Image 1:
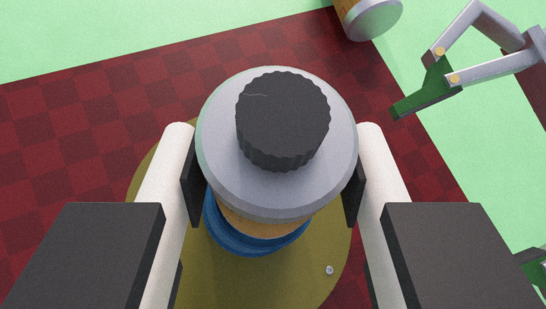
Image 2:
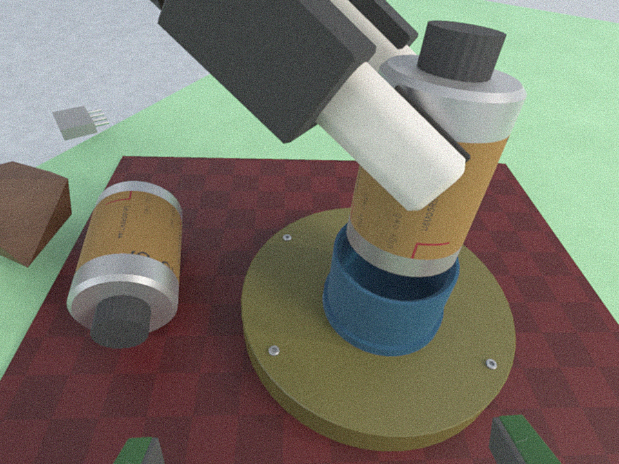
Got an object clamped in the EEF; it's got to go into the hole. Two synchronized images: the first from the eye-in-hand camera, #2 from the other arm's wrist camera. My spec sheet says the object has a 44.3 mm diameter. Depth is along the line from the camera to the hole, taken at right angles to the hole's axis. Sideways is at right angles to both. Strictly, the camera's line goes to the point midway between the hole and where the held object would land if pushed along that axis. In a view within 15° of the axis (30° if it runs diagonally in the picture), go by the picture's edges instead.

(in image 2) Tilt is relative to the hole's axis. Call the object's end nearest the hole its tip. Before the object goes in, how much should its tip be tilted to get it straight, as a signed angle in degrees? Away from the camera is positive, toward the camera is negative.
+8°
